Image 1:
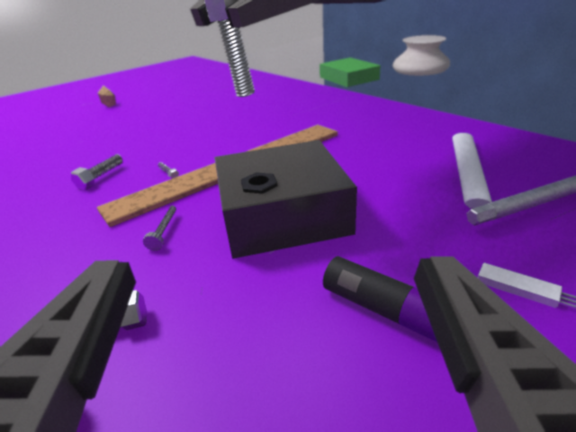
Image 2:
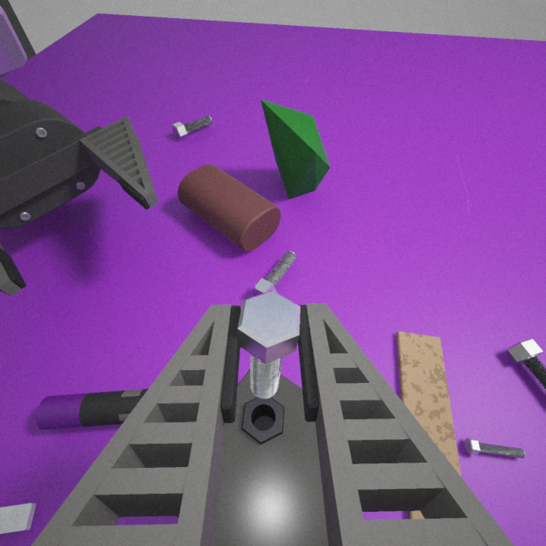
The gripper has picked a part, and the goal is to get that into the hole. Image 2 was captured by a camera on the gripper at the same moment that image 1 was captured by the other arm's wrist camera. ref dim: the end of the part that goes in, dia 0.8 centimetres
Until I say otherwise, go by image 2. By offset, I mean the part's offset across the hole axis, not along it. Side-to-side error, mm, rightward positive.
1.0 mm
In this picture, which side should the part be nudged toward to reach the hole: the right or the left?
It should be nudged toward the left.
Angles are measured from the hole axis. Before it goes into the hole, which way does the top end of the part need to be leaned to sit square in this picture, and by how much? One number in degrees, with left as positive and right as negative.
3°
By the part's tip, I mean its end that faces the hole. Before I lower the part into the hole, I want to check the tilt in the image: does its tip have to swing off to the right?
Yes
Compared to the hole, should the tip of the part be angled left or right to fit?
Right.
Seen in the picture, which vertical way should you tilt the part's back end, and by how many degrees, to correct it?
Down, 6°
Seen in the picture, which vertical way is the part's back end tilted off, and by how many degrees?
Up, 6°
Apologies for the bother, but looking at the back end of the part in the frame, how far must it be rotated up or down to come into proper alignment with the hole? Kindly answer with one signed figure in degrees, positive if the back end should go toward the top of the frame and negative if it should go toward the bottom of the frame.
-6°
